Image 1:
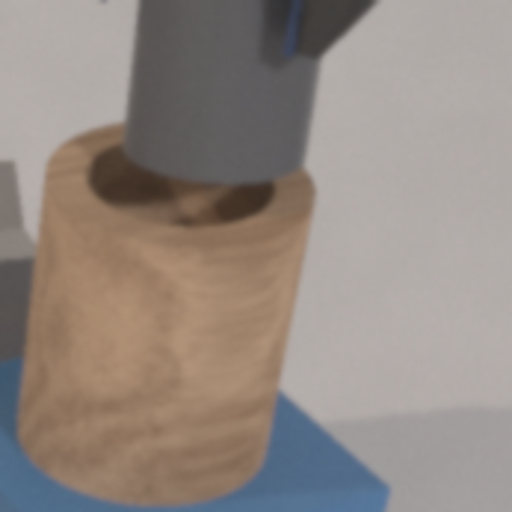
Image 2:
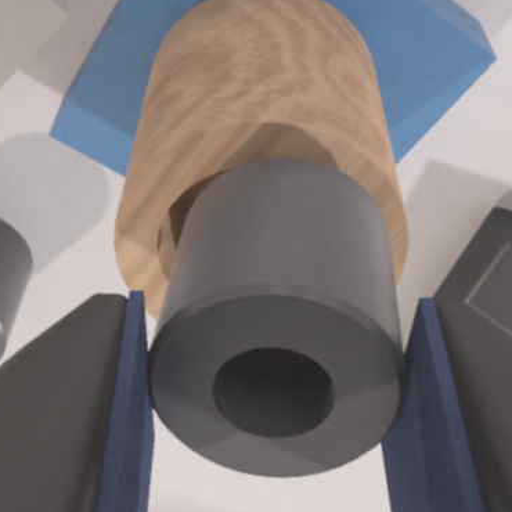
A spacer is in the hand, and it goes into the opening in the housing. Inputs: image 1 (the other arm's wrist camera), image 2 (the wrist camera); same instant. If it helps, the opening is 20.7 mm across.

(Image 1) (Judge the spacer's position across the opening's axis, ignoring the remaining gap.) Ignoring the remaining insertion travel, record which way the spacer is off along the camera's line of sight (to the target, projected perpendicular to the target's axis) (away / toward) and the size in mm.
Away, 1.7 mm

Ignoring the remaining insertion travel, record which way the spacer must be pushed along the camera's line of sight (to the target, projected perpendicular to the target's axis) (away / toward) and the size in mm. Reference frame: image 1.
Toward, 1.7 mm

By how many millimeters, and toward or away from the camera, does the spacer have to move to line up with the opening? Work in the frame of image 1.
1.7 mm toward the camera.

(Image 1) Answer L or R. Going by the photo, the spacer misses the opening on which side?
R

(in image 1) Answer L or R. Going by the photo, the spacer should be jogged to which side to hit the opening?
L

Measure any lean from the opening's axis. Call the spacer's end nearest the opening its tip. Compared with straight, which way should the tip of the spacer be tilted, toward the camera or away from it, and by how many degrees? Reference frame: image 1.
Away from the camera, 7°

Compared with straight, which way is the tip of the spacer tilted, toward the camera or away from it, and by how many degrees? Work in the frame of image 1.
Toward the camera, 7°
